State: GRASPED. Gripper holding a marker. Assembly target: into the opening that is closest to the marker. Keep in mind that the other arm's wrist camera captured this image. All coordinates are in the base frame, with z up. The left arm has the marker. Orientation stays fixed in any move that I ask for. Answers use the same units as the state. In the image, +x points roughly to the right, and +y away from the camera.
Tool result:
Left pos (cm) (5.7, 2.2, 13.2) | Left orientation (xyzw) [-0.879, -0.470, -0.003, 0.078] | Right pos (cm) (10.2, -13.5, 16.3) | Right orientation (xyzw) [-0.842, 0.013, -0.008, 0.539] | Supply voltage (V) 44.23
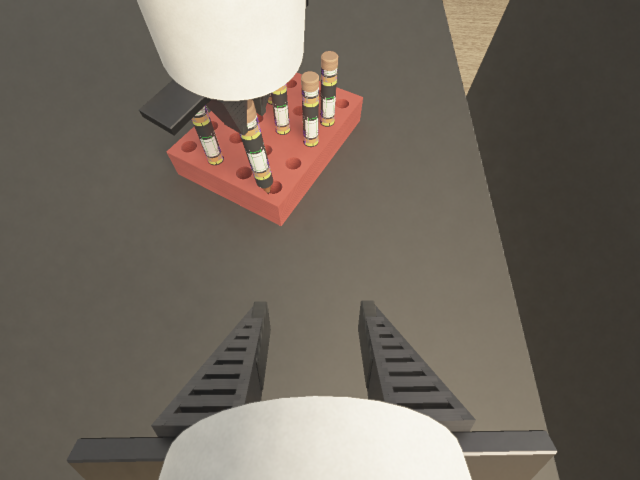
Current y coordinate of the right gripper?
-13.5
